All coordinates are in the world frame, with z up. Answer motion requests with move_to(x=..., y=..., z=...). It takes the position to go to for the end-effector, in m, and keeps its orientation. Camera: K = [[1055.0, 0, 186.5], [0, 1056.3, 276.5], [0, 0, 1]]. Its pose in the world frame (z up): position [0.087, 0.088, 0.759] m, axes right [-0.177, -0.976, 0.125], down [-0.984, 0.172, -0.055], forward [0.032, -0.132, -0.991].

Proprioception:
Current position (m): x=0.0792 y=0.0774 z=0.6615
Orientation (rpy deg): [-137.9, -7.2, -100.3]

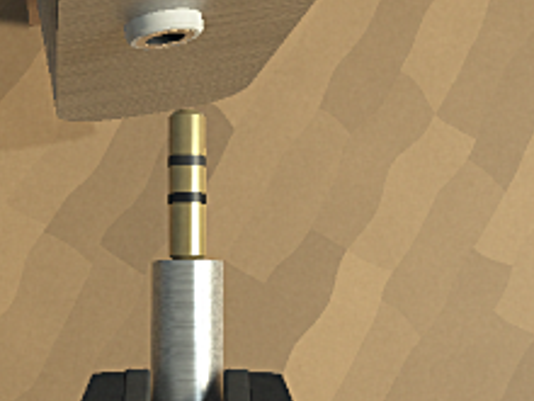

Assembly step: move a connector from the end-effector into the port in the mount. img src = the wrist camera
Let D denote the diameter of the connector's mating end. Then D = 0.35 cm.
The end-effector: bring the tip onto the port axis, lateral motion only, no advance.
move_to(x=0.0792, y=0.0783, z=0.6626)
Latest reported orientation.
[-137.9, -7.2, -100.3]
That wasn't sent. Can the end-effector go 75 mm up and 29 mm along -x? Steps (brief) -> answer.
Now at x=0.0792 y=0.0774 z=0.6615
Move by x=-0.0290 y=0.0000 z=0.0750
x: 0.0792 - 0.0290 = 0.0502
y: 0.0774 + 0.0000 = 0.0774
z: 0.6615 + 0.0750 = 0.7365
Final answer: move_to(x=0.0502, y=0.0774, z=0.7365)
